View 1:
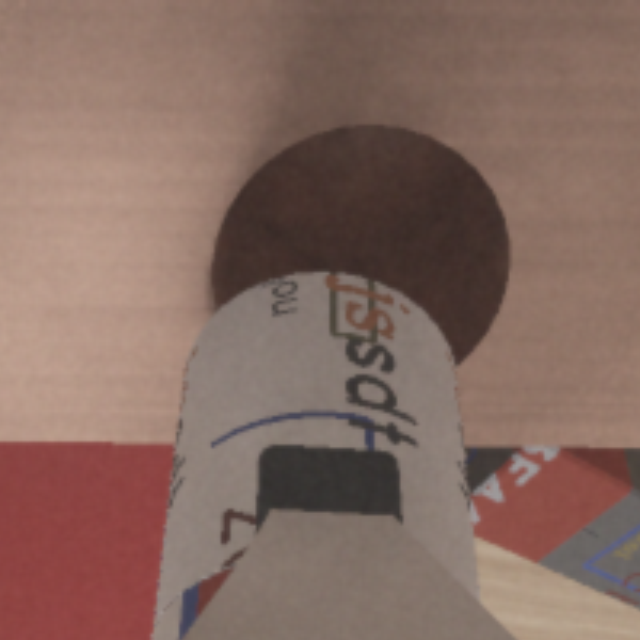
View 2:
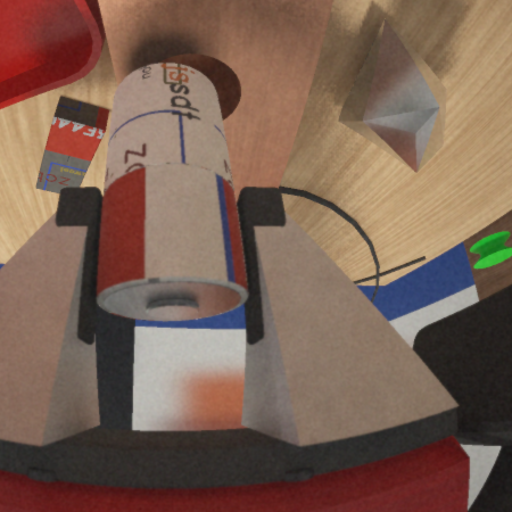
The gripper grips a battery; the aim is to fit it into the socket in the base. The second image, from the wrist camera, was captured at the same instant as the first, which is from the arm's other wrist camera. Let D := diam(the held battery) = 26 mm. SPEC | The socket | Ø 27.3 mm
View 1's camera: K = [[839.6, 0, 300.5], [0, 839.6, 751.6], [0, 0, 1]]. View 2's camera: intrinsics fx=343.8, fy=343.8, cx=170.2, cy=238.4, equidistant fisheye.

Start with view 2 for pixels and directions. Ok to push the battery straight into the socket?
No. Swing the battery's tail end 2 degrees left, pivoting on its tip. Move the battery 6.5 mm right and 3.3 mm away from the camera. Then push it straight in.
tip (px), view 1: x=319, y=401
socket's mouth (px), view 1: x=359, y=287
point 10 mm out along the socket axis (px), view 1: x=362, y=363
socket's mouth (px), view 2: x=190, y=95
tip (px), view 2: x=165, y=104
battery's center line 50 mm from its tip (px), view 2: x=172, y=305
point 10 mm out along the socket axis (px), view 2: x=192, y=120
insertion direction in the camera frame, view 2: [0.01, -0.90, 0.44]
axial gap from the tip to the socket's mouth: 7.5 mm
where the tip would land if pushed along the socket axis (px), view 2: x=166, y=85
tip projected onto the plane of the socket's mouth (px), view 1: x=318, y=346
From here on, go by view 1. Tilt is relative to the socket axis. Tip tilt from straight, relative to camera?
2° away from the camera.
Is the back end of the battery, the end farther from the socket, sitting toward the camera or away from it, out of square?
Toward the camera
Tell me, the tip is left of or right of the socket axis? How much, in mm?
left, 4.1 mm
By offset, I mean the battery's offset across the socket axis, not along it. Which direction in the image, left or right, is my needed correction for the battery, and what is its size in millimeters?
Right, 4.1 mm
